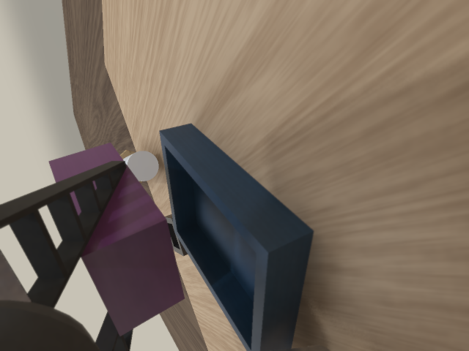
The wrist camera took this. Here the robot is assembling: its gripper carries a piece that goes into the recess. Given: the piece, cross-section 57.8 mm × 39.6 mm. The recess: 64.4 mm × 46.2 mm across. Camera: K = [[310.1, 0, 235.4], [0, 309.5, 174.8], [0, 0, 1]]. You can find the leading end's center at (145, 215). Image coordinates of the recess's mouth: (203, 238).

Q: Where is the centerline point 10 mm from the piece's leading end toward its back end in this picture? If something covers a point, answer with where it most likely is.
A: (119, 225)
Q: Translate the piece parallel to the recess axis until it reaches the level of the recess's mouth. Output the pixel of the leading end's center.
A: (179, 203)
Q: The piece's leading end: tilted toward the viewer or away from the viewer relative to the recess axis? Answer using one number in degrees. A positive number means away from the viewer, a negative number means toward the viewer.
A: 1
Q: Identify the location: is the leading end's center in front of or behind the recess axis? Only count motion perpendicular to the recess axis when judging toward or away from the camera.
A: Behind
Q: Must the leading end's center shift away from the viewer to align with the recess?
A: No
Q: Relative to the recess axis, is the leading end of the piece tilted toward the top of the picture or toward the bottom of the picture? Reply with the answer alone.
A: Up
